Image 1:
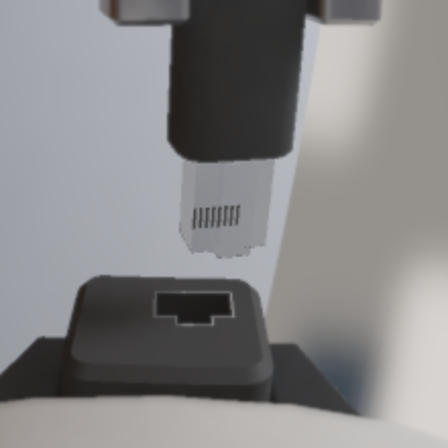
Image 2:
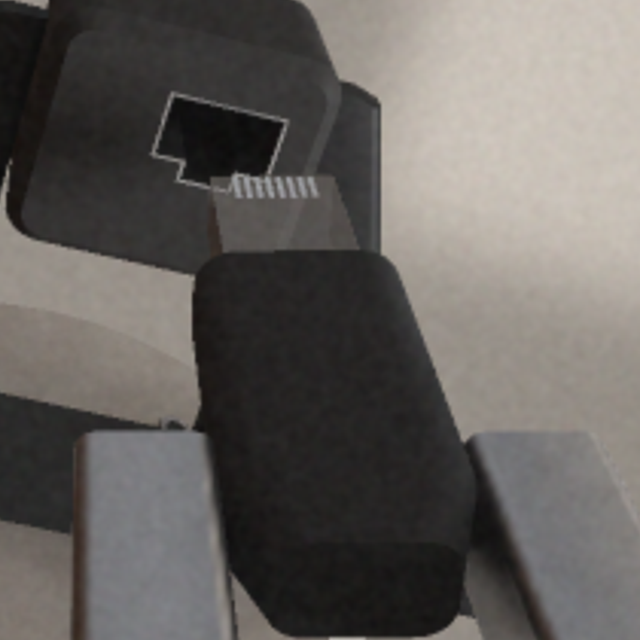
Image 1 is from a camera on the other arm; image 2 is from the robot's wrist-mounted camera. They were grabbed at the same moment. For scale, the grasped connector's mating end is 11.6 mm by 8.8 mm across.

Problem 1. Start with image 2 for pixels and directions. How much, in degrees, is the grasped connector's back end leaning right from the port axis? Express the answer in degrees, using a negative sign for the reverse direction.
0.2

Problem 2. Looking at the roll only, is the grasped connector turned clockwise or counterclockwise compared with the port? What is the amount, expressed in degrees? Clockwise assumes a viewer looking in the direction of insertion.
Counterclockwise, 14.9°

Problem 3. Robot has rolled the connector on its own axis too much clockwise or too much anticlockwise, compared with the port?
anticlockwise

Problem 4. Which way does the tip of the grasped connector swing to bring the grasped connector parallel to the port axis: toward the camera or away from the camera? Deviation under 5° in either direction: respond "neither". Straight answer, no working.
neither

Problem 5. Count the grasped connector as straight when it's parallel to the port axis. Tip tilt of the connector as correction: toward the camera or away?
As correction, the tip should be tilted 1.8° away from the camera.
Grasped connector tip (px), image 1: (221, 239)
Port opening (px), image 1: (193, 304)
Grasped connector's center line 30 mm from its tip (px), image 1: (236, 43)
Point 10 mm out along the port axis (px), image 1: (196, 249)
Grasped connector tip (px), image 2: (269, 204)
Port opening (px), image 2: (219, 137)
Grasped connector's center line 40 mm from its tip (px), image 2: (351, 536)
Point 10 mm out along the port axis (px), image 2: (229, 188)
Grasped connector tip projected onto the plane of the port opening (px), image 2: (255, 145)
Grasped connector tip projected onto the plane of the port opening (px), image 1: (217, 304)

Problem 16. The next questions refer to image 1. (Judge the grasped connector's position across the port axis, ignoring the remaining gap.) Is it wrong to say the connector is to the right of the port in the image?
No

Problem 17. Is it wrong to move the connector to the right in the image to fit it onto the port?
Yes
